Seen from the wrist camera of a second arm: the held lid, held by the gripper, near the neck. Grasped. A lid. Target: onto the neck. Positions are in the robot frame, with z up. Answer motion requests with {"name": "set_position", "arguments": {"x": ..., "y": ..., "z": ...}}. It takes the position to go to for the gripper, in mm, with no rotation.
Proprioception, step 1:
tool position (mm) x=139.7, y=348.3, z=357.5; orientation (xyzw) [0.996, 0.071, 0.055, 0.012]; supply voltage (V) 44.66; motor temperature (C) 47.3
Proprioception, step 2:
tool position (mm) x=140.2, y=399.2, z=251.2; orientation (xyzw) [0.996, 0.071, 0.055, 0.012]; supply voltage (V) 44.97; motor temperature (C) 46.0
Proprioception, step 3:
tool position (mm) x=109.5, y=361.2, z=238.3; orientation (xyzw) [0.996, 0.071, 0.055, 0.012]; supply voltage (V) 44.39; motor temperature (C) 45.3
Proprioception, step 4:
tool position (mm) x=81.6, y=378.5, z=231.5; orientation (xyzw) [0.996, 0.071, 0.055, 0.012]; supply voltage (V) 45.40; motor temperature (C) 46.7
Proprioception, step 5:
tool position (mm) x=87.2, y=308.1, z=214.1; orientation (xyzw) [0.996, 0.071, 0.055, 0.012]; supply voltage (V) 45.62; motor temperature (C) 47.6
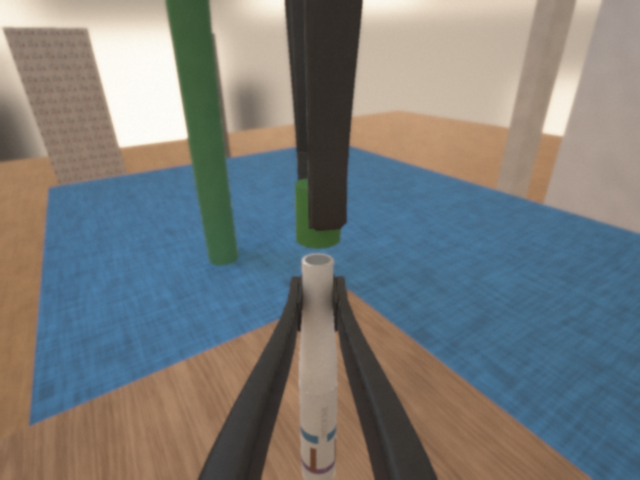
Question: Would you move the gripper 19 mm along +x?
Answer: {"name": "set_position", "arguments": {"x": 106.2, "y": 308.1, "z": 214.1}}
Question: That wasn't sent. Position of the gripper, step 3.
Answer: x=109.5, y=361.2, z=238.3
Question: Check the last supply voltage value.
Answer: 45.62 V
